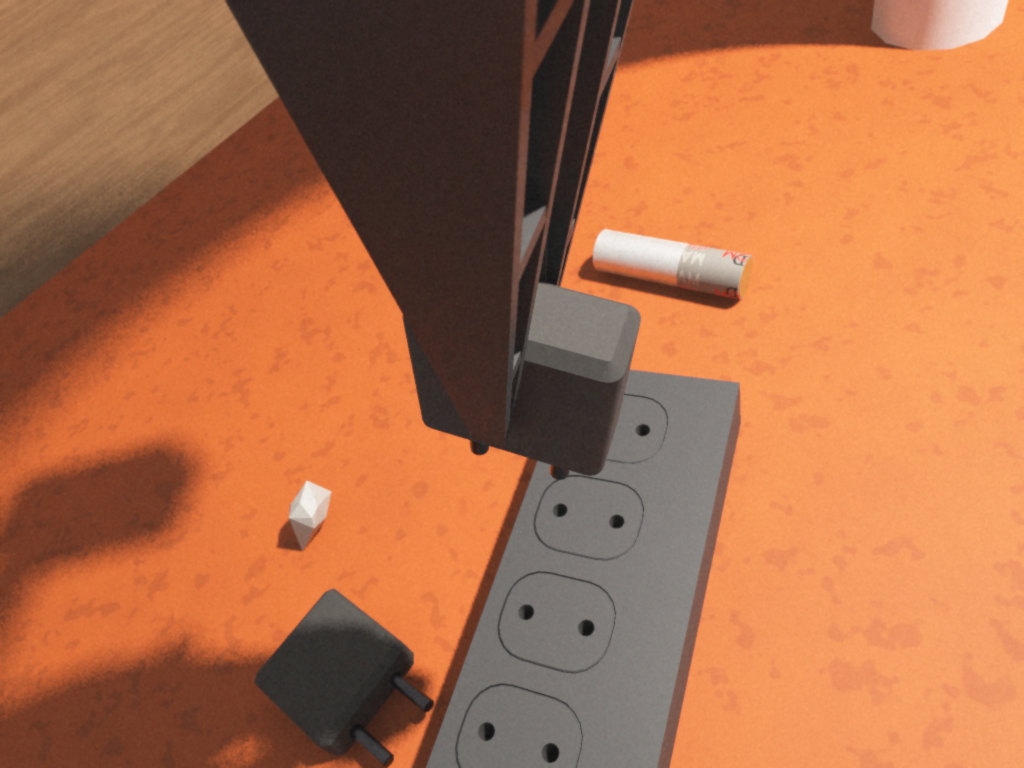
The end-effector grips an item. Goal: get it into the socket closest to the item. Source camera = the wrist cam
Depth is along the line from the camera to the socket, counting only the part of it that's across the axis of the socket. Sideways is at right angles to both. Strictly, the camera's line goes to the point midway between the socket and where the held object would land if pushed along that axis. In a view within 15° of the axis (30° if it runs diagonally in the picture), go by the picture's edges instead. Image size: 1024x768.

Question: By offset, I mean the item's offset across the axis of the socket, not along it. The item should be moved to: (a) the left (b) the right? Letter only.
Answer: a
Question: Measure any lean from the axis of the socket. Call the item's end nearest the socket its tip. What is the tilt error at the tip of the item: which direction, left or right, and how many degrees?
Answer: Left, 11°
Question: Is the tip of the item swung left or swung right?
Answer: It's swung left.
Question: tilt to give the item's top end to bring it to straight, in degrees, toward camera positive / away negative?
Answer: -10°
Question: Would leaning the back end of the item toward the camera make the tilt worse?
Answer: Yes
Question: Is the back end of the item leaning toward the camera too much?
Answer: Yes
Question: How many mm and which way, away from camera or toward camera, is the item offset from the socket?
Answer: 5.4 mm away from the camera.
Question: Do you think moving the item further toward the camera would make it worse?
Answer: No
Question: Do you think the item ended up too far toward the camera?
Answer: No
